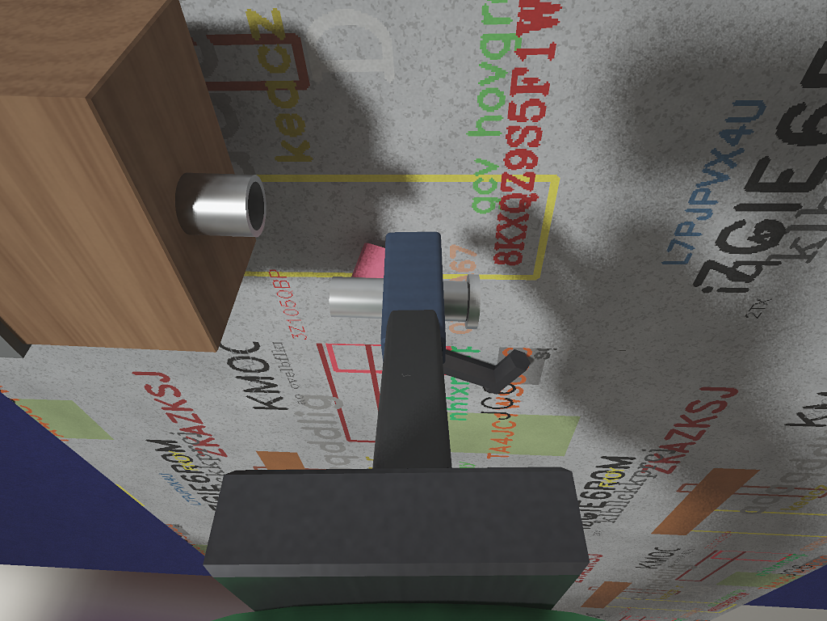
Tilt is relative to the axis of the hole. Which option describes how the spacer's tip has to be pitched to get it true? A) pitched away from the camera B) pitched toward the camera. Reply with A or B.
A

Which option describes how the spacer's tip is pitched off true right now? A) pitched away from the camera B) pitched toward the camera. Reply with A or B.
B

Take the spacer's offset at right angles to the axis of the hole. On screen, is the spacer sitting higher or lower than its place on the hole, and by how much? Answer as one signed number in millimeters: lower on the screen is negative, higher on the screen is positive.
-16.7 mm

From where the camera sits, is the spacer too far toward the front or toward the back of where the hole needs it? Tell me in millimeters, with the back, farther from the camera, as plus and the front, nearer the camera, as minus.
+4.6 mm

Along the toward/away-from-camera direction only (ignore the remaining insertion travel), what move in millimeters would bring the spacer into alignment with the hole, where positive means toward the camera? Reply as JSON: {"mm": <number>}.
{"mm": 4.6}

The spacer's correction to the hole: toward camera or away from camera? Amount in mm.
Toward camera, 4.6 mm.
